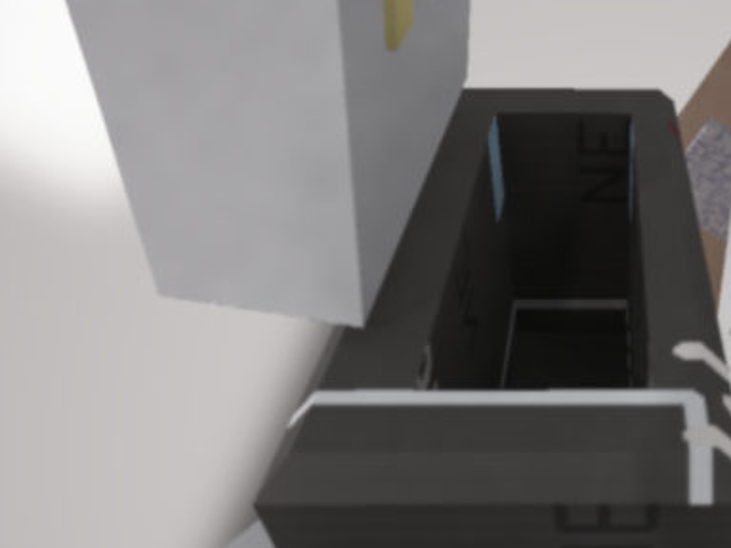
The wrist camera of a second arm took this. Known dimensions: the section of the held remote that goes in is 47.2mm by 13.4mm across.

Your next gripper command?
Tilt the held remote's back end 9° left and 5° to the far side, pivoting on its tip. Move the held remote 16.7 mm right and 8.6 mm to the near side. Then guide it straight in.
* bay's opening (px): [552, 213]
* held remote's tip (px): [353, 160]
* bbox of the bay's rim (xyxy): [413, 112, 653, 391]
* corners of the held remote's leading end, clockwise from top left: [347, 55], [467, 79], [363, 330], [159, 298]
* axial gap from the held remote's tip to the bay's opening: 2.7 mm
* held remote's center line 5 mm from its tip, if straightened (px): [339, 102]
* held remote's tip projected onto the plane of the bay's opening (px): [360, 189]
